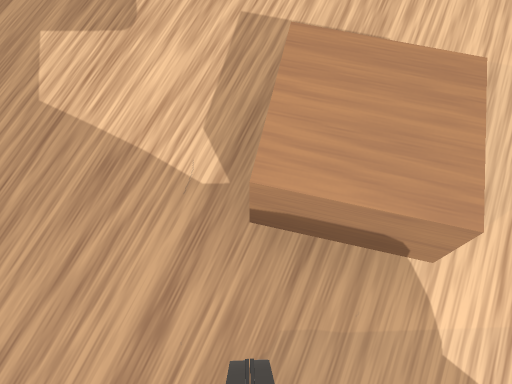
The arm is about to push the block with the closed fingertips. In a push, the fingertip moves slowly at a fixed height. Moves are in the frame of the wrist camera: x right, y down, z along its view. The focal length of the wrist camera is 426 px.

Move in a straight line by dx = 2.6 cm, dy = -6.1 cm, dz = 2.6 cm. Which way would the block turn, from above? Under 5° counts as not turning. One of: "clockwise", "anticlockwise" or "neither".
clockwise

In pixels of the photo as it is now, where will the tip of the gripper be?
(339, 124)

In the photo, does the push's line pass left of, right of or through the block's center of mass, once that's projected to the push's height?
Left of it
